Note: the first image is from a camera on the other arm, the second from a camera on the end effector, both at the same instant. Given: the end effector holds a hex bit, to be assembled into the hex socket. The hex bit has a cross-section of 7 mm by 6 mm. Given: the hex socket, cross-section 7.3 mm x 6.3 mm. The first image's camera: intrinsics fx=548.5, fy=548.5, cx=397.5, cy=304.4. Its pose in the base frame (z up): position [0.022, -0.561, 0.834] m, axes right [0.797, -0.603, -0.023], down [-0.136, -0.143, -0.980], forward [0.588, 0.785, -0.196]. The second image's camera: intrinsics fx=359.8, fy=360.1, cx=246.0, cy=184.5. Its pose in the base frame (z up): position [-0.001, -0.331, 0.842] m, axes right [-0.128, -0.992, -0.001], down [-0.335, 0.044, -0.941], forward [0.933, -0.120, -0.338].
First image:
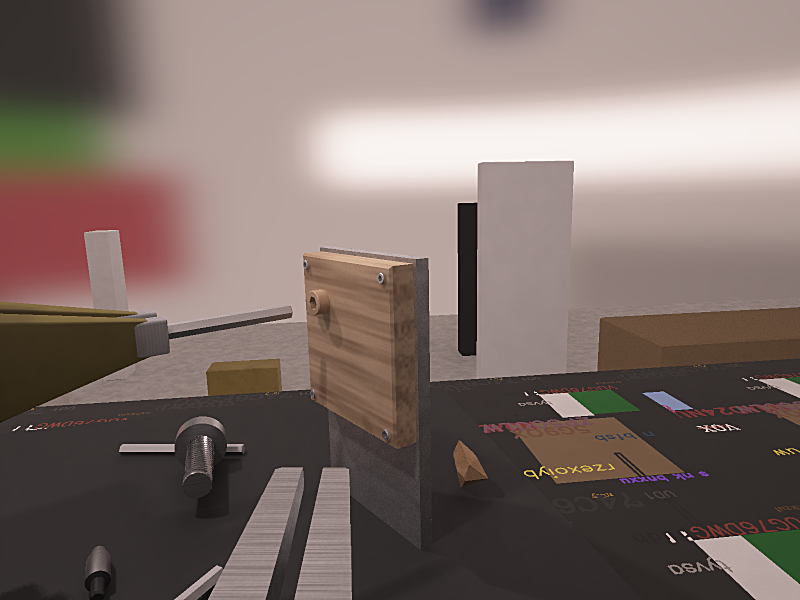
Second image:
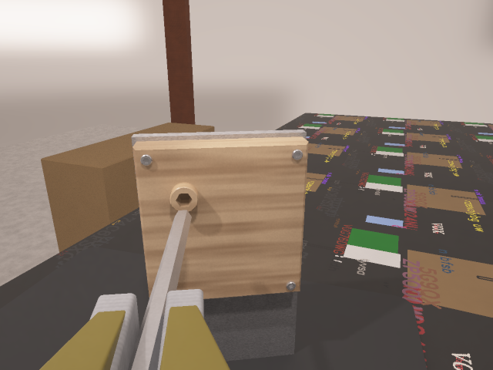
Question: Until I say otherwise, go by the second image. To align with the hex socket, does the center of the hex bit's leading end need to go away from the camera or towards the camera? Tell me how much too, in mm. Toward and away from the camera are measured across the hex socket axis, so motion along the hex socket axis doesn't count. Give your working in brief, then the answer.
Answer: The second image: leading end at (183, 216), hex socket at (184, 200)
The first image: leading end at (290, 311), hex socket at (312, 303)
Let g be the gap along the axis, d the offset away from the second image's camera, and s the offset to the right in the second image
s ≈ 0.2 mm
In the second image it looks 6.7 mm out along the axis: 0.38 g + 0.93 d = 6.7
In the first image it looks 11.2 mm out along the axis: 0.89 g + 0.16 d - 0.43 s = 11.2
Solving: g = 12.3 mm, d = 2.2 mm
So: Towards, 2.2 mm
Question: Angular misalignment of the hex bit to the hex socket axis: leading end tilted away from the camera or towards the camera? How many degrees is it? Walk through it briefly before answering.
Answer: If it were straight, the hex bit would be seen about 25° from end-on
It's seen about 27° from end-on
Its rear end leans 27 - 25 = 2° away from the camera, so its leading end points towards the camera
So: Towards, 2°
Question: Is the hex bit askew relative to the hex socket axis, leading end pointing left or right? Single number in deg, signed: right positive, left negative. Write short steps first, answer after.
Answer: Leading end at (183, 216)
50 mm back along its center line: (162, 296)
If it were straight, that would be at (176, 290)
The difference has a component of 13.8 px left
At about 3.63 px/mm, that's 13.8 / 3.63 = 3.8 mm
Its rear end leans asin(3.8 / 50) = 4° that way, so its leading end points right
So: 4
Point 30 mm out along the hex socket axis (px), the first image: (255, 311)
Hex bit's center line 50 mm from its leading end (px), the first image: (181, 329)
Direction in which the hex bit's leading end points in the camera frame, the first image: [0.84, -0.15, 0.52]
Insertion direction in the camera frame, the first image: [0.80, -0.14, 0.59]
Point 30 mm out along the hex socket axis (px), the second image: (181, 231)
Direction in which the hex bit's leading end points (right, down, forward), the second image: [-0.05, -0.37, 0.93]
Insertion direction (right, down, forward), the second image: [-0.13, -0.34, 0.93]
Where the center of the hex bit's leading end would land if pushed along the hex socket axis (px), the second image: (184, 204)
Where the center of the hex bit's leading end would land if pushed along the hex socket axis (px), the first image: (313, 307)
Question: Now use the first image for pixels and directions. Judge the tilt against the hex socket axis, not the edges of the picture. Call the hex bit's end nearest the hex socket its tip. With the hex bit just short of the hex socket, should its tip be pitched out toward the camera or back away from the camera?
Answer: Back away from the camera
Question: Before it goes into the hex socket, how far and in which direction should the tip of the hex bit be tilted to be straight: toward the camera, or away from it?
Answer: 5° away from the camera
